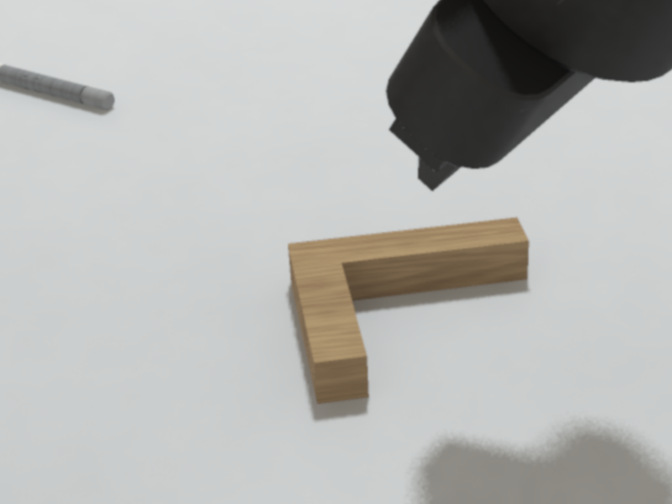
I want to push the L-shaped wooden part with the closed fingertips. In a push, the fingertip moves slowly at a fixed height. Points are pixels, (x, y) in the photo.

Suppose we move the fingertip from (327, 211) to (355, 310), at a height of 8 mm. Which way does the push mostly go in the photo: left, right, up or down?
down

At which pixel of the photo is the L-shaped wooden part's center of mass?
(378, 287)

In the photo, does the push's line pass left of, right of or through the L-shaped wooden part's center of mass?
Left of it

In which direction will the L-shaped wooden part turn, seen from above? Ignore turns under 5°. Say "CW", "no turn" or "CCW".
CCW
